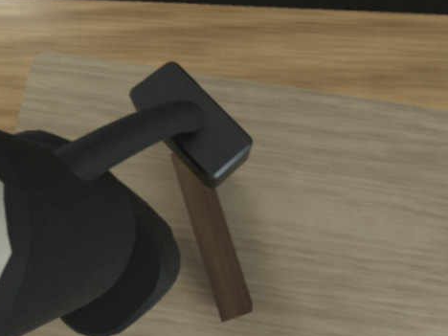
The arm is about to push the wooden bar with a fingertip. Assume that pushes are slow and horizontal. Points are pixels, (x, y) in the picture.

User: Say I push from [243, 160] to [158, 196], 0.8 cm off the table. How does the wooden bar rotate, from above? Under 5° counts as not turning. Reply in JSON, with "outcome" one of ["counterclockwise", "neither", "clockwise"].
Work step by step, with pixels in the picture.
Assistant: In the picture, it goes mostly left.
The center of mass is at [212, 230].
The push's line passes above the center of mass.
Pushing left, above the center of mass, turns it counterclockwise.
Answer: {"outcome": "counterclockwise"}
